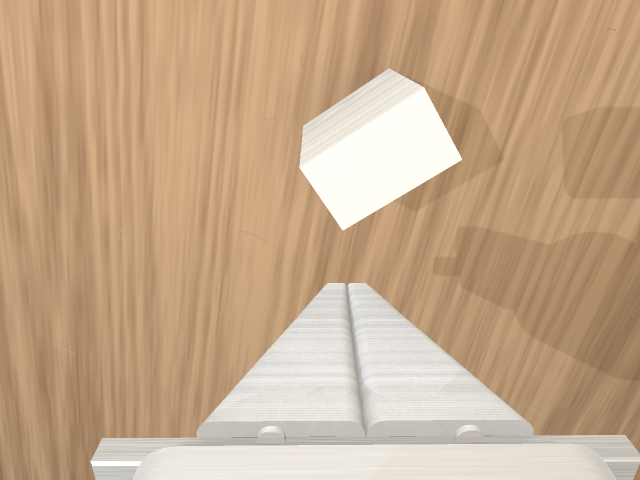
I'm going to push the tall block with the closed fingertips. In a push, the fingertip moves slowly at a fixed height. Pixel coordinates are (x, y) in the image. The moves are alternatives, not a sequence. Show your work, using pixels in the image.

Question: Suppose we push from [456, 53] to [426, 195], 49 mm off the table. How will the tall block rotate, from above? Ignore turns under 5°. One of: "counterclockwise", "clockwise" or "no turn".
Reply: Center of mass: [368, 139]
Looking along the push, its line passes 29 mm left of the center of mass.
Pushing on the left turns it clockwise.
Answer: clockwise

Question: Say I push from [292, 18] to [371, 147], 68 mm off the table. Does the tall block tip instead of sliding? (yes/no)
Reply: Center of mass: [368, 139]
The push is 68 mm up, and the edge of the base is 15 mm past the center of mass.
Tipping takes table friction over about 0.2, and most tables have more.
Answer: yes
